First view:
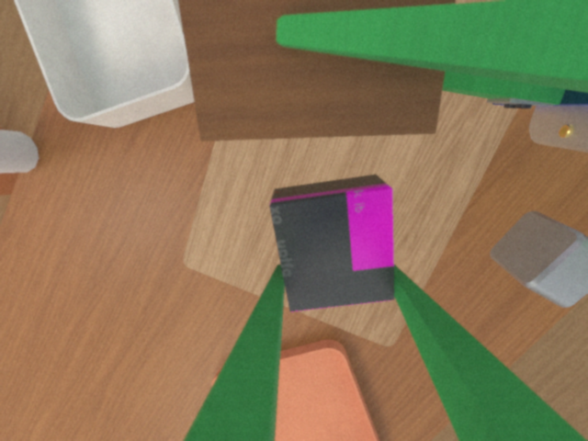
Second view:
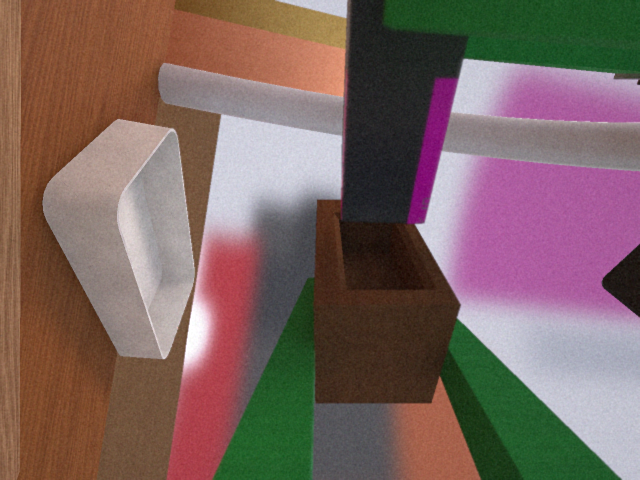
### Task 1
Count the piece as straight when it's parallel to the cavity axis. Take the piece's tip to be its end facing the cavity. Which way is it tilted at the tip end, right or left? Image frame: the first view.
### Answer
left
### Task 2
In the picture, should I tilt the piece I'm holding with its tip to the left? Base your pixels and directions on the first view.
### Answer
No
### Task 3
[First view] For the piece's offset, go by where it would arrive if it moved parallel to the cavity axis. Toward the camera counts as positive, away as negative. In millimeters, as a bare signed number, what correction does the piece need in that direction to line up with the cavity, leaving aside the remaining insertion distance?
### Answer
1.9
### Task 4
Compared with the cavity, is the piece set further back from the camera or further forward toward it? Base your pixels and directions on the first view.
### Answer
Further back
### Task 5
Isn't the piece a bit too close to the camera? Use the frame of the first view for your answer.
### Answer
No
